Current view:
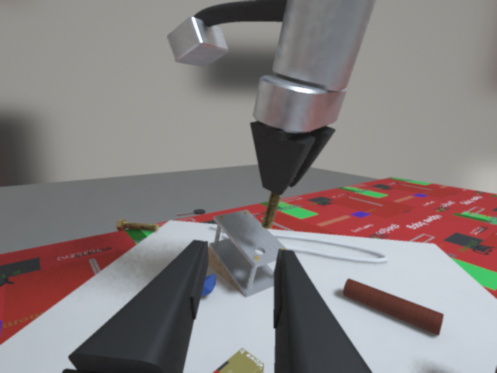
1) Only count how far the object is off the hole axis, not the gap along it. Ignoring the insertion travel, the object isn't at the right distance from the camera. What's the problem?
It's too far from the camera.
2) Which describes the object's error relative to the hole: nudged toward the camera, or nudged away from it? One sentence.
It's nudged away from the camera.
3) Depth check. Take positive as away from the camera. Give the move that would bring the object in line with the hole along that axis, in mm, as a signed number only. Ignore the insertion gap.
-4.1
